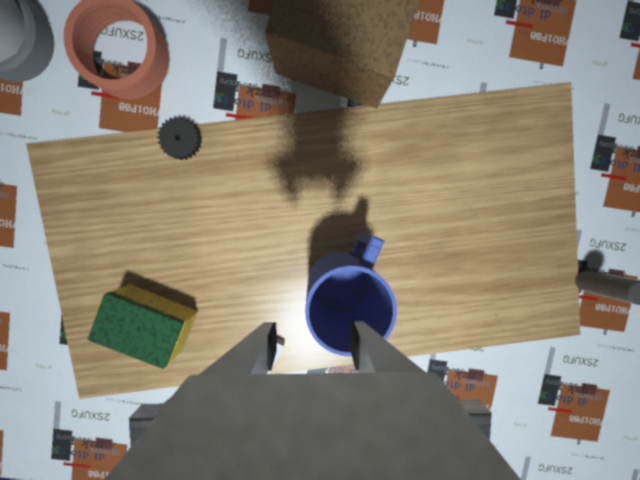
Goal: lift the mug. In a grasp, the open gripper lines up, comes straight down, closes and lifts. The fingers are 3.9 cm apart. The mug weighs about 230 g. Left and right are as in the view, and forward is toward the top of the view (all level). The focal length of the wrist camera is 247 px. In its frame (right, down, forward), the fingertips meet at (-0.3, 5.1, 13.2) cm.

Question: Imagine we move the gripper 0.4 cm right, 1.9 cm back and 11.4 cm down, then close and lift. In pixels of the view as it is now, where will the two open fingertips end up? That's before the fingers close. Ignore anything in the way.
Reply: (298, 301) and (337, 300)

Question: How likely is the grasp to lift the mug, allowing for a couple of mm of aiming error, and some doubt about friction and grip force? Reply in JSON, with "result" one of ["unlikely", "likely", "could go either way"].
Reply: {"result": "likely"}

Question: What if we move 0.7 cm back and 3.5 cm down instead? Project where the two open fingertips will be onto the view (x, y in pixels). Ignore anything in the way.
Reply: (284, 322) and (342, 321)

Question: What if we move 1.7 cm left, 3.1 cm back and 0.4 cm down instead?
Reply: (247, 388) and (318, 387)
